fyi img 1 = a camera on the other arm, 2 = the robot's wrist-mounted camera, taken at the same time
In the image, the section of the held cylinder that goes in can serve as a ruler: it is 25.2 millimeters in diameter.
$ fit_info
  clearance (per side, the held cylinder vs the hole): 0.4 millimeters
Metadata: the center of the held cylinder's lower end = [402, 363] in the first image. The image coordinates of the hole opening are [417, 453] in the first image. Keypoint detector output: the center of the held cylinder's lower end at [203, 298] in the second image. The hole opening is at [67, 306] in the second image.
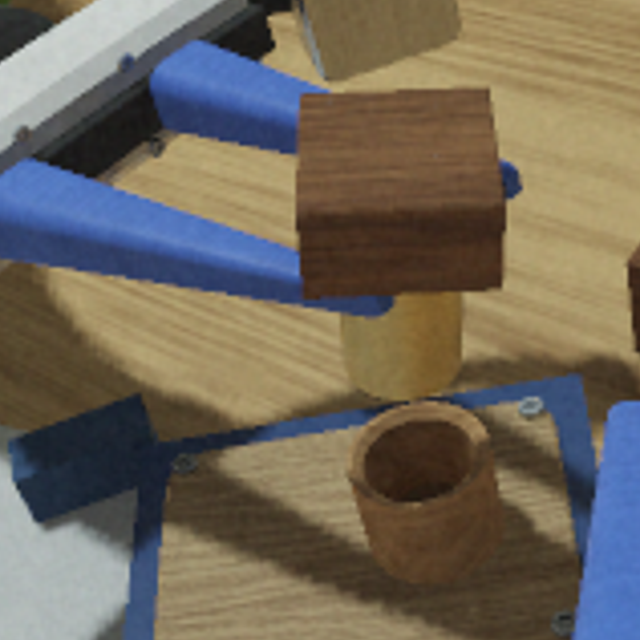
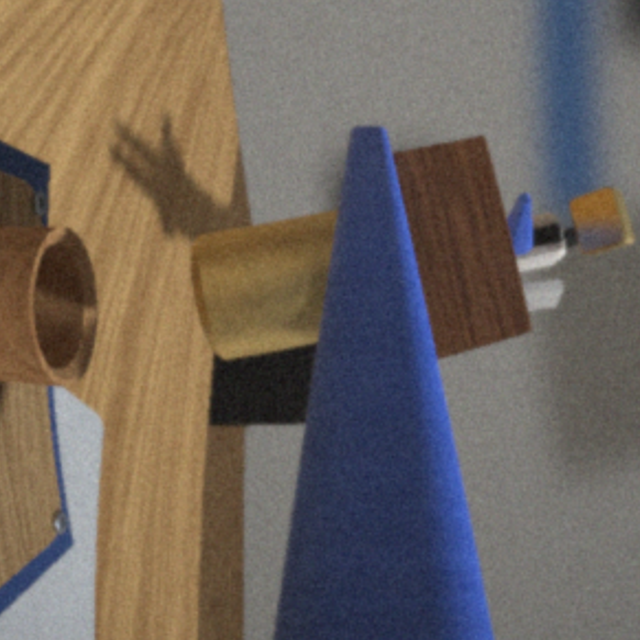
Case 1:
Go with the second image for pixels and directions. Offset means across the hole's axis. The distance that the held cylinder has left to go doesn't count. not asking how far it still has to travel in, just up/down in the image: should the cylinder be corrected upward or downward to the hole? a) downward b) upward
a
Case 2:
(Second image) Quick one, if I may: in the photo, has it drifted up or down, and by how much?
Up, 1.9 mm
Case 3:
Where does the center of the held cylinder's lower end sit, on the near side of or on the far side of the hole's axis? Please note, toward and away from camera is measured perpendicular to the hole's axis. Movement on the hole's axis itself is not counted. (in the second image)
far side
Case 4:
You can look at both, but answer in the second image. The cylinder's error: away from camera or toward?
Away from the camera.
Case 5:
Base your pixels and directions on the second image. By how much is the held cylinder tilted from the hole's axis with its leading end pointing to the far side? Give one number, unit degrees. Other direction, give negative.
-4
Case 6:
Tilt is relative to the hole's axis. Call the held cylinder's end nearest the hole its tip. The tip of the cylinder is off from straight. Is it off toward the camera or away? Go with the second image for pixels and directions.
toward
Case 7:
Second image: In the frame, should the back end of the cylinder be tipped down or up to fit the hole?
down
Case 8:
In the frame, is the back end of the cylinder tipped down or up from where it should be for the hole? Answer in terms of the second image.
up
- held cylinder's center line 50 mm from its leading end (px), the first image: [397, 175]
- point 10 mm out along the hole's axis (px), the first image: [409, 421]
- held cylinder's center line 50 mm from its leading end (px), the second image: [446, 249]
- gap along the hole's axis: 28.7 mm
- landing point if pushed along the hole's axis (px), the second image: [70, 297]
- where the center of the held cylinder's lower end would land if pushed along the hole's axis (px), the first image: [425, 457]
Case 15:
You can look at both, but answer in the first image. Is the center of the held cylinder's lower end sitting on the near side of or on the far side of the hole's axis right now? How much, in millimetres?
near side, 1.9 mm
